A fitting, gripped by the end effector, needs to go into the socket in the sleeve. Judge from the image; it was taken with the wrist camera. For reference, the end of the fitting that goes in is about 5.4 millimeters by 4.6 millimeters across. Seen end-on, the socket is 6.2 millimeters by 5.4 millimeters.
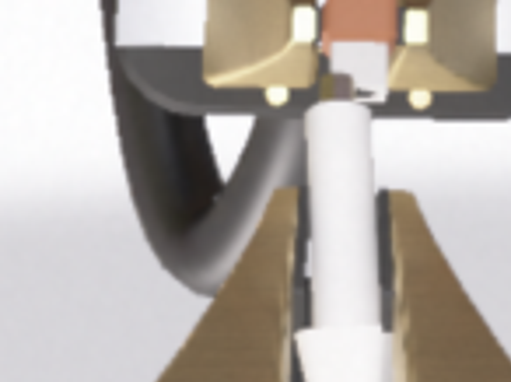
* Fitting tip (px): x=337, y=78
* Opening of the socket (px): x=358, y=93
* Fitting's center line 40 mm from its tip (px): x=349, y=368
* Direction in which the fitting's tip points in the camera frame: [-0.04, -0.87, 0.50]
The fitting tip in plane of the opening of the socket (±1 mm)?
Yes
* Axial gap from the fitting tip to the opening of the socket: 0.5 mm
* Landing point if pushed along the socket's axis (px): x=337, y=75
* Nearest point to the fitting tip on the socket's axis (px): x=358, y=96
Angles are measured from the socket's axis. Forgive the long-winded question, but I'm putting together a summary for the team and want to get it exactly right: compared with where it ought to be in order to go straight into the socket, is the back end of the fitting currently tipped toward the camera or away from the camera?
Toward
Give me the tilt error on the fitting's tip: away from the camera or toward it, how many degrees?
Away from the camera, 7°
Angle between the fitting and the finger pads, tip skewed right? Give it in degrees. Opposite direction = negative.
-3
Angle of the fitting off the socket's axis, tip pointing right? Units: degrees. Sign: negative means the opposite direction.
-4
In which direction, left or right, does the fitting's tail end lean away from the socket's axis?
Right
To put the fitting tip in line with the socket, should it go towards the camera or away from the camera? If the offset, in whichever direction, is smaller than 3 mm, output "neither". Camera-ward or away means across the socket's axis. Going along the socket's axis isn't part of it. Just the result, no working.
Away
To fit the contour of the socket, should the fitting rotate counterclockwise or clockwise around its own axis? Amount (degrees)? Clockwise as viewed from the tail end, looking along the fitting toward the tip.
Unclear from this view: probably between 35 degrees clockwise and 10 degrees counterclockwise. A closer look or another angle would help.
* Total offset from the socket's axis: 10.6 mm
